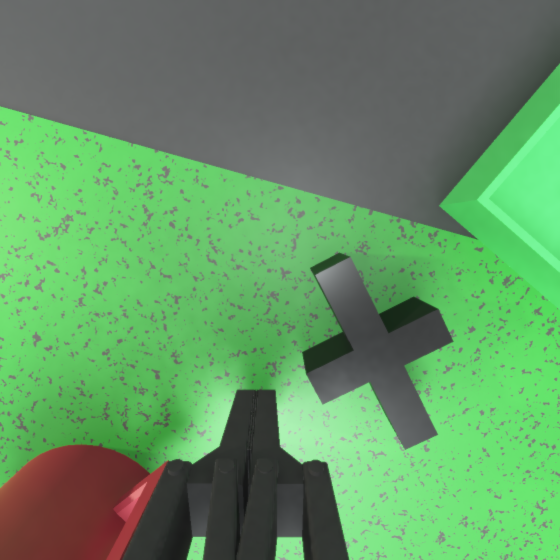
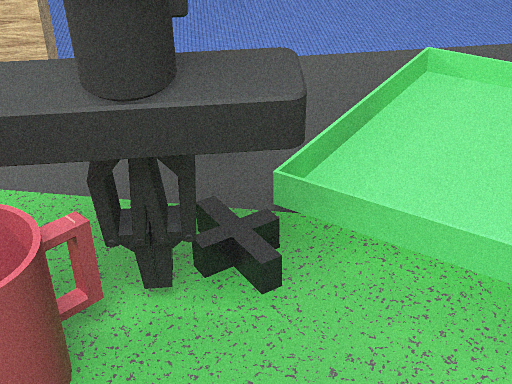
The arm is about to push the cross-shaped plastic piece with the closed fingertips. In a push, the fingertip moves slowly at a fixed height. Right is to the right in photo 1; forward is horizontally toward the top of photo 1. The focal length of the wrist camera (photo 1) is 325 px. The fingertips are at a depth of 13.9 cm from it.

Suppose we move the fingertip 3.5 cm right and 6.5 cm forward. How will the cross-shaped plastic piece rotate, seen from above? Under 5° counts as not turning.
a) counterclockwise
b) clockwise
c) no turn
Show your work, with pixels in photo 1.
The push goes from (256, 410) to (343, 258).
In photo 1, it goes mostly up.
The center of mass is at (370, 347).
The push's line passes left of the center of mass.
Pushing up, left of the center of mass, turns it clockwise.
Answer: b
